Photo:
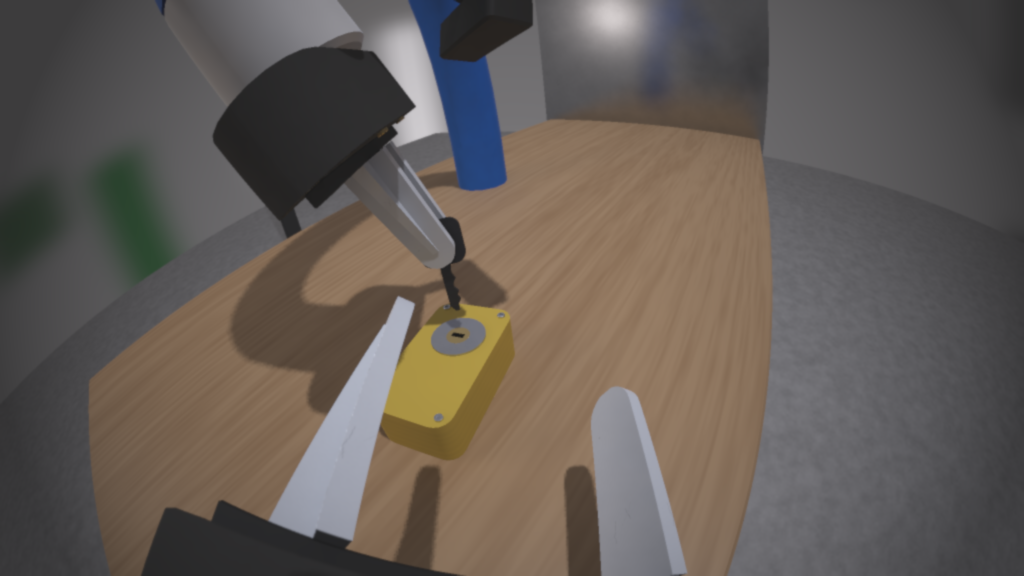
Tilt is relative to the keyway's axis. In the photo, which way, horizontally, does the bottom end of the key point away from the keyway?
Right
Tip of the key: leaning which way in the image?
Right
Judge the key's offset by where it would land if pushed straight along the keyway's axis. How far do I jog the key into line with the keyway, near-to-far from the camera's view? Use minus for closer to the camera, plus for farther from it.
-4 mm
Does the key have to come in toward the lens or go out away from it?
in
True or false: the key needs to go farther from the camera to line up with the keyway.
False
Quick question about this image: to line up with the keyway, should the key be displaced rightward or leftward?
It should be displaced leftward.
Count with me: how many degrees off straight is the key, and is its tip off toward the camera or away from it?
17 degrees, toward the camera.
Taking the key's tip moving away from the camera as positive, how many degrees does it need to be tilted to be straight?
17°
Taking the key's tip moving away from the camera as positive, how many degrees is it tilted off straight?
-17°
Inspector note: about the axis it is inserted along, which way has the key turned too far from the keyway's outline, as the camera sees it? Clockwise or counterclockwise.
counterclockwise
